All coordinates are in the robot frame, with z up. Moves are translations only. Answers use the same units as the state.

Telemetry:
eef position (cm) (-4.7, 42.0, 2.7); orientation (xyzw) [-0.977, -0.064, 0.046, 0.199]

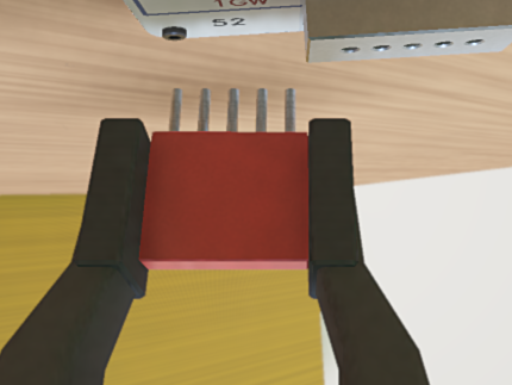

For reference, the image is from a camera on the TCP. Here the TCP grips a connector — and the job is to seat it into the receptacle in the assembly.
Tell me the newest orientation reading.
[-0.977, -0.064, 0.046, 0.199]

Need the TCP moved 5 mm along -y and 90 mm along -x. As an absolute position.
(-13.7, 41.5, 2.7)

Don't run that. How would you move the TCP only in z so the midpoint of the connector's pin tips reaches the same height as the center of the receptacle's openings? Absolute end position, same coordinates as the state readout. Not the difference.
(-4.7, 42.0, 2.4)
